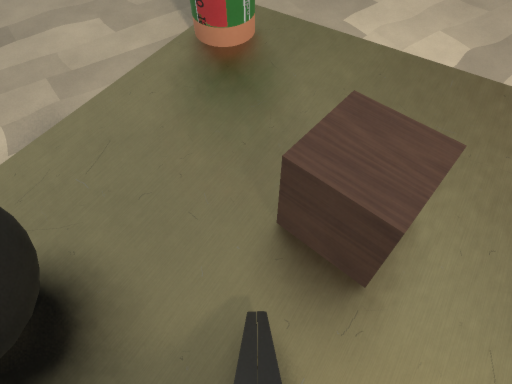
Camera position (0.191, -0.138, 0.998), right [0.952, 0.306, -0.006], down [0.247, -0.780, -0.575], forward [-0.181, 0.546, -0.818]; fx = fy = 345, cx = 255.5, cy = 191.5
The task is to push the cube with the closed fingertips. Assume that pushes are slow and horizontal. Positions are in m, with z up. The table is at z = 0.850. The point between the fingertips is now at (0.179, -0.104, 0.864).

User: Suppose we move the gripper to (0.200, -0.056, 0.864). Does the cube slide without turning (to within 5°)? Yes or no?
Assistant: Yes
